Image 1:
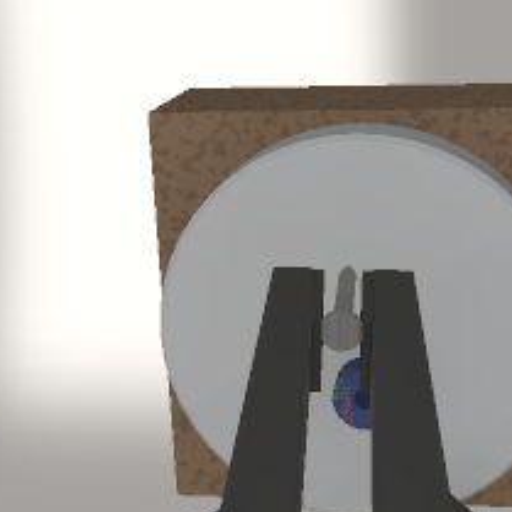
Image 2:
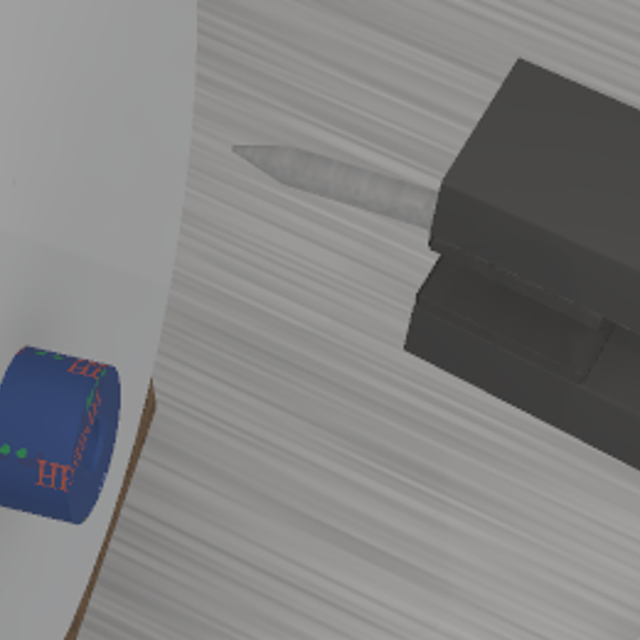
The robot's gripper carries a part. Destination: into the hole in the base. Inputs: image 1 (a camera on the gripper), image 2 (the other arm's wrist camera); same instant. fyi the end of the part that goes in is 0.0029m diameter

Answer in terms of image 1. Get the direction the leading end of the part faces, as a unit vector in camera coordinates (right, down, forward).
[0.07, -0.34, 0.94]
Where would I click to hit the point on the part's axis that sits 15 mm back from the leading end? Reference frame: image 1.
[344, 301]
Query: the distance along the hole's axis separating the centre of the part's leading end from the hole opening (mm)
2.9
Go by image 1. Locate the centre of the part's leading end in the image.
[348, 266]
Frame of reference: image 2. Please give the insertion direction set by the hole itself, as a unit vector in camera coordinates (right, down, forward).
[-0.96, -0.24, 0.12]
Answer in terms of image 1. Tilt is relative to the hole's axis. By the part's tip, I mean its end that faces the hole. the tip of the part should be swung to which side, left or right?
right
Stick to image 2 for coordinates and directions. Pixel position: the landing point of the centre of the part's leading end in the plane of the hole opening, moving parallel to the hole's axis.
[196, 140]
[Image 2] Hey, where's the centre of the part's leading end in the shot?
[232, 148]
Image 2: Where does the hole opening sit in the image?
[95, 445]
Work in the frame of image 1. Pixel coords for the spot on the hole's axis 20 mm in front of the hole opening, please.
[354, 453]
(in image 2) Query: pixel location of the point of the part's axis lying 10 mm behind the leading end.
[358, 187]
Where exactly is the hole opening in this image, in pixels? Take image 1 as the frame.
[364, 400]
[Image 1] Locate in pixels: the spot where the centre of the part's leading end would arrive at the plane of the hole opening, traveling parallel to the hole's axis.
[350, 261]
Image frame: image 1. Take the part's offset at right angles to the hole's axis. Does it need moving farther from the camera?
Yes.
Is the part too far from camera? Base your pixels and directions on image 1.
No
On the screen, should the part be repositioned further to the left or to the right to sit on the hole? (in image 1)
It should be repositioned further to the right.
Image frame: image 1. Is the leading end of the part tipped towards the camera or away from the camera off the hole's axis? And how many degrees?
3° towards
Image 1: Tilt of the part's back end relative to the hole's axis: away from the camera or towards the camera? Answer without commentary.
Away
